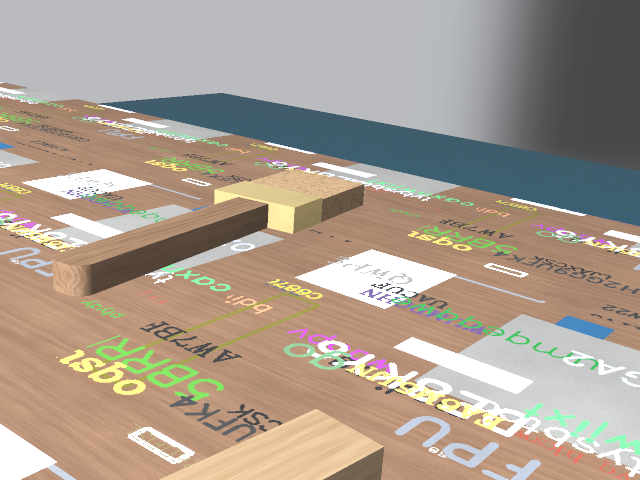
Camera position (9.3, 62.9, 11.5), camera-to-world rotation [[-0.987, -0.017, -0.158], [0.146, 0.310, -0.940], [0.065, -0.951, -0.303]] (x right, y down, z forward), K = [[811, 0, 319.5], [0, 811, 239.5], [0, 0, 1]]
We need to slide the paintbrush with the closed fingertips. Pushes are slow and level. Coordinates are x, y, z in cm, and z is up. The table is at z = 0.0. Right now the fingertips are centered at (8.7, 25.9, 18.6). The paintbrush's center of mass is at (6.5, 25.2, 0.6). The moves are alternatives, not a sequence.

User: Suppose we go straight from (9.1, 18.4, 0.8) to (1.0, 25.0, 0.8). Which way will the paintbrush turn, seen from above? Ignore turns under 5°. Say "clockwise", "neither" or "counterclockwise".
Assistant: clockwise

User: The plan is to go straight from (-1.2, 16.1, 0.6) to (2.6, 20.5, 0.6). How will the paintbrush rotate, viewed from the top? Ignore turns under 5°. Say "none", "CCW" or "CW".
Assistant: none

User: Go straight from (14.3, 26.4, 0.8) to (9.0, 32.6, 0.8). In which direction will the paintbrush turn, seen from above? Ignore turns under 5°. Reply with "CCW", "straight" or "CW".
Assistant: CCW

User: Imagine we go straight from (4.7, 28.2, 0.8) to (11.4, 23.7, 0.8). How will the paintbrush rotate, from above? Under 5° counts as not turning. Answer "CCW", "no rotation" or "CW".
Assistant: CW

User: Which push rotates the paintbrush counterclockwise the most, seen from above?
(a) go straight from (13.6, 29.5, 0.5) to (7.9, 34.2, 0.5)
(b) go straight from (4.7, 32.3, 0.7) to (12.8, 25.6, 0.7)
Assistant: (a)

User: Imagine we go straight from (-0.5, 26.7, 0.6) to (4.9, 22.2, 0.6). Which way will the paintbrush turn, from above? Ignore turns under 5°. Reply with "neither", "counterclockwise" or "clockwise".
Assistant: counterclockwise
